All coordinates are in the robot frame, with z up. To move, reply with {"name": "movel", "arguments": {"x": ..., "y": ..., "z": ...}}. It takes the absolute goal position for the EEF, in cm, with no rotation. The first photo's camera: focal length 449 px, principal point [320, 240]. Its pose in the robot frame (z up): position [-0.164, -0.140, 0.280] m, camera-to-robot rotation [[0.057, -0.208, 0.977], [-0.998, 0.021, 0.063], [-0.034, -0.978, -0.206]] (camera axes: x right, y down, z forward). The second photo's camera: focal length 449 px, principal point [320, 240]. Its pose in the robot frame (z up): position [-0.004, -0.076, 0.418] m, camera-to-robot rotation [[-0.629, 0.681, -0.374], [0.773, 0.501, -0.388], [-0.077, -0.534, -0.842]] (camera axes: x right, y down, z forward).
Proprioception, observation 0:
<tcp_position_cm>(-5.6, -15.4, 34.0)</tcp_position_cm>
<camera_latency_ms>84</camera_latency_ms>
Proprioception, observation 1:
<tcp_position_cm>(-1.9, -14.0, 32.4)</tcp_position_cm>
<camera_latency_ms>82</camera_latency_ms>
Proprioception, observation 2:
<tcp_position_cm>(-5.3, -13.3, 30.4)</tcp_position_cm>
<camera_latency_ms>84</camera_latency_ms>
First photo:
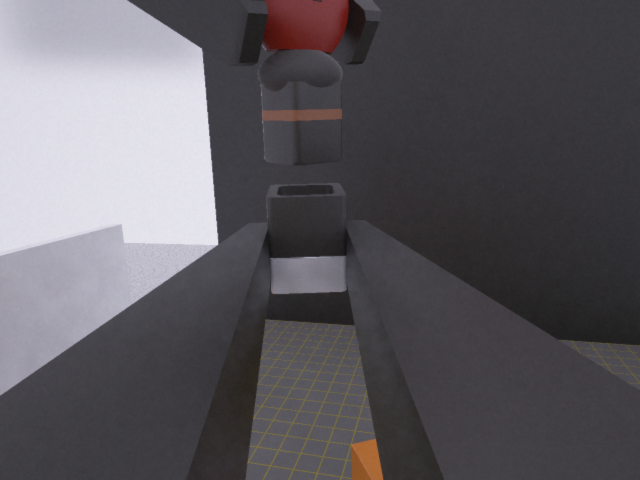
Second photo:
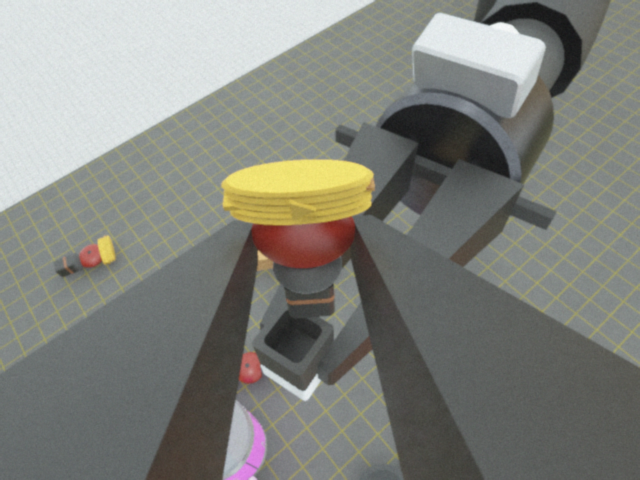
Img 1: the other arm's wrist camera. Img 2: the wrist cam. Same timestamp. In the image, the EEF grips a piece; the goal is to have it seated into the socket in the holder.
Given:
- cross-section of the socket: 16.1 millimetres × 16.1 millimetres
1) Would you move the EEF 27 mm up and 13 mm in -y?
{"name": "movel", "arguments": {"x": -5.3, "y": -14.6, "z": 33.1}}
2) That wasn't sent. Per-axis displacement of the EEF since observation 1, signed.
(-3.4, 0.7, -2.0)
